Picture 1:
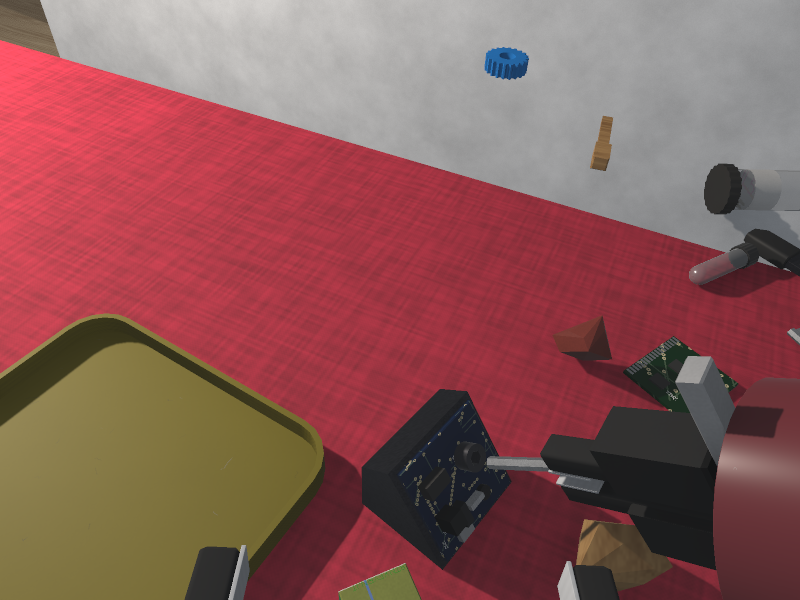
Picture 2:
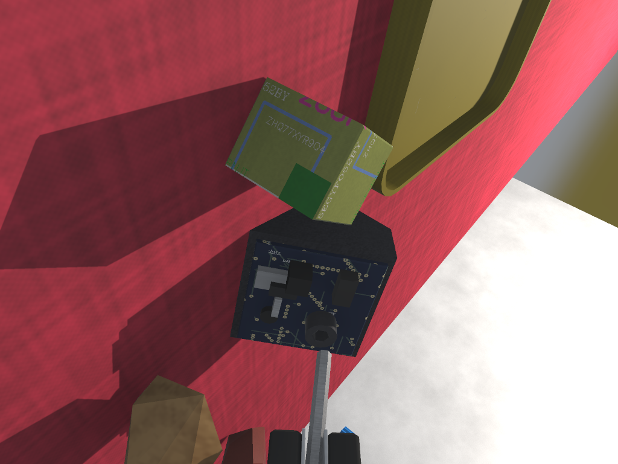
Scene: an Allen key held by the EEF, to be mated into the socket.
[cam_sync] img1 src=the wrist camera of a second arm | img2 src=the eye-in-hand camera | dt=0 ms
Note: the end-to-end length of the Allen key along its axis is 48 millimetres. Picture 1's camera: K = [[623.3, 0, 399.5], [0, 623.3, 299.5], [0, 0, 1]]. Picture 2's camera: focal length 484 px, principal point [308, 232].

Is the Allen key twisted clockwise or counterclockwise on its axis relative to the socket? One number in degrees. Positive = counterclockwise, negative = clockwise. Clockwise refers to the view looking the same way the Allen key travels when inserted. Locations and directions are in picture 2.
8.9
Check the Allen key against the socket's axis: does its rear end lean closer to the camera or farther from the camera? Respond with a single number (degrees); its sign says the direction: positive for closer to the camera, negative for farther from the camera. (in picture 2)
-12.1
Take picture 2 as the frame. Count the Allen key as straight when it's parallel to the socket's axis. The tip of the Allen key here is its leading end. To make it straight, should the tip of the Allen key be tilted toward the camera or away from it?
The tip should be tilted 12.1° away from the camera.
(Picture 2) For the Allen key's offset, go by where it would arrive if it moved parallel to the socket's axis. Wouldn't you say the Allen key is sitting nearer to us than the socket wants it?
Yes
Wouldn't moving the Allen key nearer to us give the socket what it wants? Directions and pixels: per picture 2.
No
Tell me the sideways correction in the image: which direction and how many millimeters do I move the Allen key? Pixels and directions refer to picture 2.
Left, 1.0 mm
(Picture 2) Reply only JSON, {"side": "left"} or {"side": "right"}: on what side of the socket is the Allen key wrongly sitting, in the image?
{"side": "right"}
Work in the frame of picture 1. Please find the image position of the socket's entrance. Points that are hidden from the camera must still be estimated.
[476, 458]
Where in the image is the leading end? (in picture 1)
[489, 462]
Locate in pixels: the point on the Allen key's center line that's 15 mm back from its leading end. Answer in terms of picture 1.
[529, 464]
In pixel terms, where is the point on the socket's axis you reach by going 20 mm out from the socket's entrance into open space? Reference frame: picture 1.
[520, 467]
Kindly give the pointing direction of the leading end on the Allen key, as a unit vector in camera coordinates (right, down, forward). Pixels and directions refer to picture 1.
[-0.78, 0.12, 0.61]
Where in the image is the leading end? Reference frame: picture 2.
[324, 352]
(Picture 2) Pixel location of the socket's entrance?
[320, 336]
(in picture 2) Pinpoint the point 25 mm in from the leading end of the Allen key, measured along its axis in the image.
[316, 438]
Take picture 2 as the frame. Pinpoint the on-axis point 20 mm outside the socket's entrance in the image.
[321, 391]
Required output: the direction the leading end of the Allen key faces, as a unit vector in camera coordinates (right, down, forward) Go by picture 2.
[0.11, -0.73, 0.67]
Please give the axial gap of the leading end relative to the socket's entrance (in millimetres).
7.4 mm
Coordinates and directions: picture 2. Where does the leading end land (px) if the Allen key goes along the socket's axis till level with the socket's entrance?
[324, 333]
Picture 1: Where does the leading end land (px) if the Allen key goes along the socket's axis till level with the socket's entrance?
[473, 459]
